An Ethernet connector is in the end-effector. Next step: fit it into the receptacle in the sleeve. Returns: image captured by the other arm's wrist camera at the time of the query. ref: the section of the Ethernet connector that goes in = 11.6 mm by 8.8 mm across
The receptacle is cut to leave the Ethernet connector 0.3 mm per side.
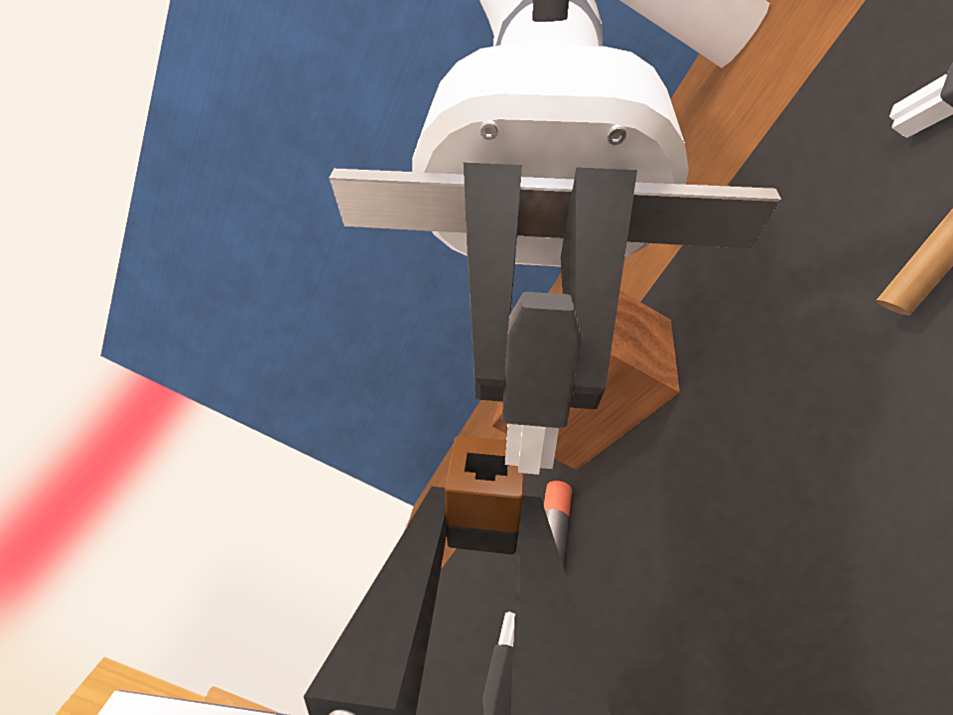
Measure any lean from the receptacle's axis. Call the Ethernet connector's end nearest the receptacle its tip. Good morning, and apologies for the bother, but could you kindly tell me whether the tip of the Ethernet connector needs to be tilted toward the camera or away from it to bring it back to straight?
Away

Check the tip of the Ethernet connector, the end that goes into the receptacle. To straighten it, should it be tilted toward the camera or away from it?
Away from it

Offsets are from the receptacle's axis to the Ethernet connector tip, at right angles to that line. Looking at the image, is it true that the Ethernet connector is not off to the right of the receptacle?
No

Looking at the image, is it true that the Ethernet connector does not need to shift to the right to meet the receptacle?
Yes

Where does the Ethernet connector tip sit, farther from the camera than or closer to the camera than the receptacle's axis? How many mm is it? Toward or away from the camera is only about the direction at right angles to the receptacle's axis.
7.6 mm closer

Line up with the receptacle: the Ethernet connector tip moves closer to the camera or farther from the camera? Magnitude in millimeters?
7.6 mm farther

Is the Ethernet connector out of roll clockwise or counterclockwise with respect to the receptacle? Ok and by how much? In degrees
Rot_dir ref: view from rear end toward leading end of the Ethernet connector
0 degrees

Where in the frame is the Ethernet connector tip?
[528, 457]

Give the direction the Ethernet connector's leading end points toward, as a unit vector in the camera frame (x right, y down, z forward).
[-0.02, 0.85, 0.53]

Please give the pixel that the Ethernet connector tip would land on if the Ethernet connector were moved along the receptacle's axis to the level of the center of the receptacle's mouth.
[524, 490]
